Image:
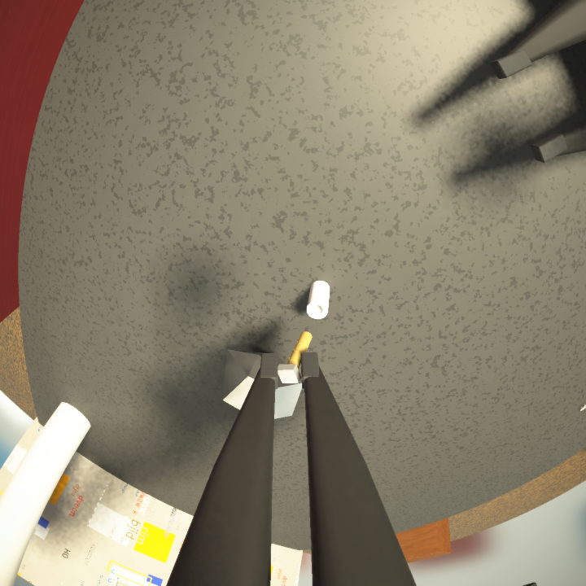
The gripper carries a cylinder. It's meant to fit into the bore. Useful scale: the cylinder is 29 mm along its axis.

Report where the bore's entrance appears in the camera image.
(317, 310)

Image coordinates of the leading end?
(306, 336)

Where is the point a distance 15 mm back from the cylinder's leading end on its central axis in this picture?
(297, 356)

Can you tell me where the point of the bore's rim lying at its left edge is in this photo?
(311, 309)

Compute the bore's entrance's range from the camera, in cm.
16.5 cm

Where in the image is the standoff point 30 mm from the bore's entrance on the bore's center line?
(312, 346)

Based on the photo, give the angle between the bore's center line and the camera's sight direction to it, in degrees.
35

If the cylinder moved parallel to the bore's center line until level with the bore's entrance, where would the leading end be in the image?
(311, 308)

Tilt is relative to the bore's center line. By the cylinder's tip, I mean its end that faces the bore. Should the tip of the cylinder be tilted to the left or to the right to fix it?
The tip should be tilted to the left.

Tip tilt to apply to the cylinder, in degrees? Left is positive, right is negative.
+10°
